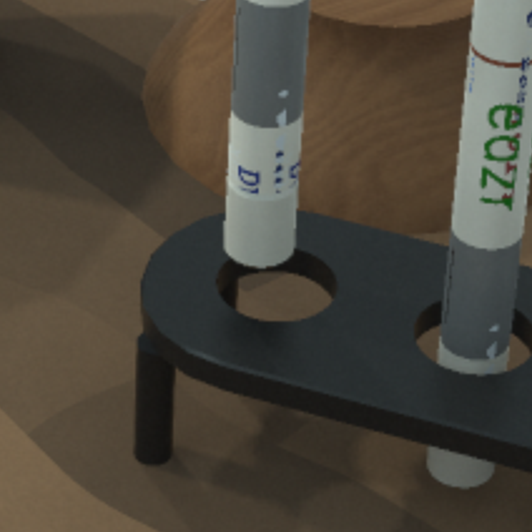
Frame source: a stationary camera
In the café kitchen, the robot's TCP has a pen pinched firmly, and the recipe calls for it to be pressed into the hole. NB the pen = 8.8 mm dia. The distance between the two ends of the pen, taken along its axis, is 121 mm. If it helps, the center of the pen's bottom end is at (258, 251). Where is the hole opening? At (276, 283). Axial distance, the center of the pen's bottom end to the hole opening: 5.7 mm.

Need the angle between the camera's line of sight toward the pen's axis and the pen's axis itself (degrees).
53 degrees
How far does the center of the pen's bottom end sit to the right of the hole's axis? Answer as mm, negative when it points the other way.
-2.5
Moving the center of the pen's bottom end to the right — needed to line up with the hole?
yes
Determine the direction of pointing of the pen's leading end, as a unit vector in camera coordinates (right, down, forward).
[-0.08, 0.85, 0.52]
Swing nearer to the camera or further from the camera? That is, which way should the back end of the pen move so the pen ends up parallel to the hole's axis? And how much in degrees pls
0 degrees
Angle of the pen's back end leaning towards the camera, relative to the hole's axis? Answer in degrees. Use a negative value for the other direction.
0
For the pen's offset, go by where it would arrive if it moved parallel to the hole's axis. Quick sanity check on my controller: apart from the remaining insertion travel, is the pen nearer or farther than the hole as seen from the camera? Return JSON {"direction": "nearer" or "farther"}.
{"direction": "nearer"}
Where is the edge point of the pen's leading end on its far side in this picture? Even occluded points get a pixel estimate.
(259, 235)
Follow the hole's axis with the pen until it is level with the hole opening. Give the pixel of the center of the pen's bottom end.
(256, 287)
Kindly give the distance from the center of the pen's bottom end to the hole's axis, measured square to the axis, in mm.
2.7 mm
